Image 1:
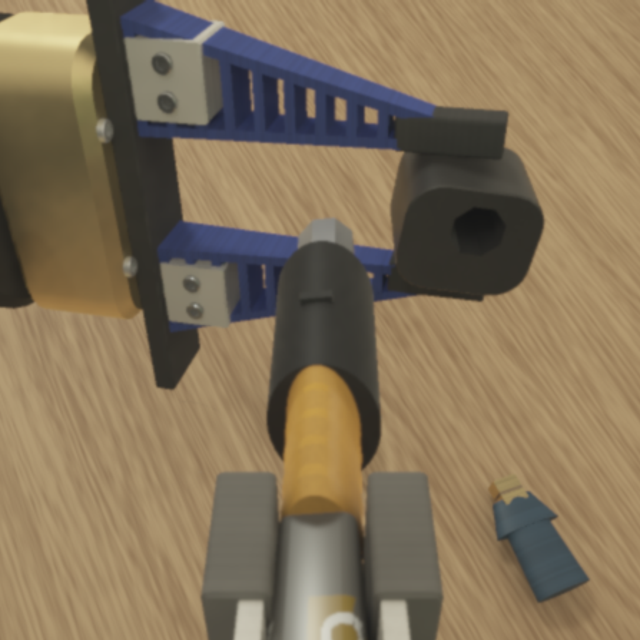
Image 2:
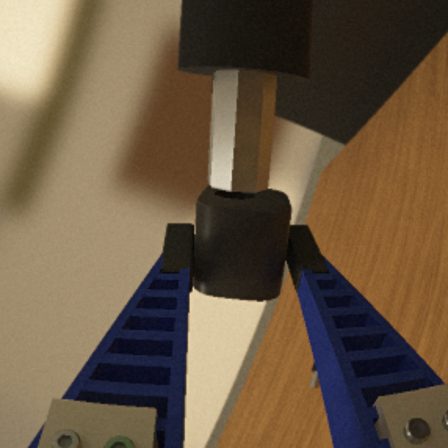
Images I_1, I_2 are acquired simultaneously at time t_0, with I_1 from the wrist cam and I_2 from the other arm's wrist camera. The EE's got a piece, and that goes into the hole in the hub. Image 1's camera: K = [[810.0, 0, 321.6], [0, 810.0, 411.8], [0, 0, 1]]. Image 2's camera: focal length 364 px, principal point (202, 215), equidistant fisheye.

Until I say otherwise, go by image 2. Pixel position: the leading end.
(237, 186)
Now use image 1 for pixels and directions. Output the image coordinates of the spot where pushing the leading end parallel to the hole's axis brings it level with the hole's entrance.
(326, 220)
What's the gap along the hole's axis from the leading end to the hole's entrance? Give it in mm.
8.6 mm
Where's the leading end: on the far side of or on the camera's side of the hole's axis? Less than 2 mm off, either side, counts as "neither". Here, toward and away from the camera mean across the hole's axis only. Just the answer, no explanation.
camera's side
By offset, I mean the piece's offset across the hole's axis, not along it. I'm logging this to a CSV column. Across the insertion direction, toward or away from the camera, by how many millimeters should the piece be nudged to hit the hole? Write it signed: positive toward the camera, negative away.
-8.1
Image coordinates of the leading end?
(326, 241)
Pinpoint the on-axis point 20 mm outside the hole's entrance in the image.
(491, 283)
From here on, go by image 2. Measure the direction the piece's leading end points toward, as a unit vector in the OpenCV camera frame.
[-0.05, 0.96, 0.28]
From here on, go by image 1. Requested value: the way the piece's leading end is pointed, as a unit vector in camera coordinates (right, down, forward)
[0.01, -0.67, 0.75]
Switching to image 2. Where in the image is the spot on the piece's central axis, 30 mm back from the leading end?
(247, 25)
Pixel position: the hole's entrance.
(234, 194)
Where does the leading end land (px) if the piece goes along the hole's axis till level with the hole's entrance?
(233, 230)
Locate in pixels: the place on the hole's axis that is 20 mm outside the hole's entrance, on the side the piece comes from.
(239, 121)
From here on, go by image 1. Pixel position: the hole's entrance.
(477, 232)
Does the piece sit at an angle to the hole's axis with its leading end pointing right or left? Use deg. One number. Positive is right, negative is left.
0.0
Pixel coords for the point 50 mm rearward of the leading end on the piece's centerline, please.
(324, 405)
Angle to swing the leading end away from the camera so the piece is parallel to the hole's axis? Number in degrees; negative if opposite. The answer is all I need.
0.0
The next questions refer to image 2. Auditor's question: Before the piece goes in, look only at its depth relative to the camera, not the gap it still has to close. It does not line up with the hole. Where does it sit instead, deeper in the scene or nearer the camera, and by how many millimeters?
Nearer the camera, 31.9 mm
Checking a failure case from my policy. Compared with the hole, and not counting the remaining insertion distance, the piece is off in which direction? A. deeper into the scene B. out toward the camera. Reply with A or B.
B
